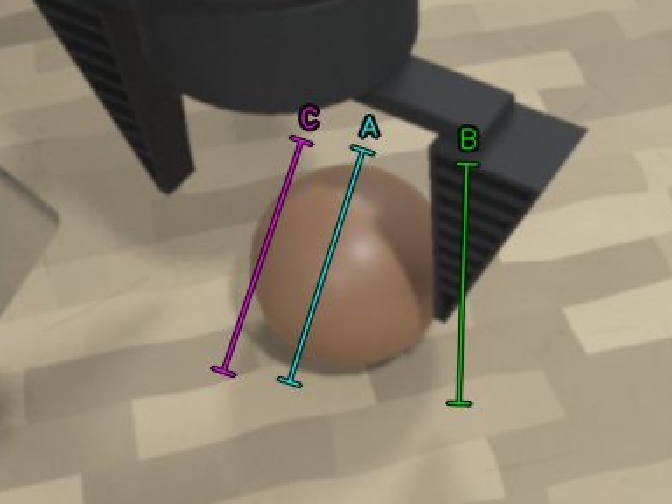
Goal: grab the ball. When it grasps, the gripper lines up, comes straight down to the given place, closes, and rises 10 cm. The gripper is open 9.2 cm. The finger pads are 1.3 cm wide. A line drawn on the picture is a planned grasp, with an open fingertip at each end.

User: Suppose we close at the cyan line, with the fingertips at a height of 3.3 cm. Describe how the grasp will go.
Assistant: It's held firmly, and lifts cleanly.
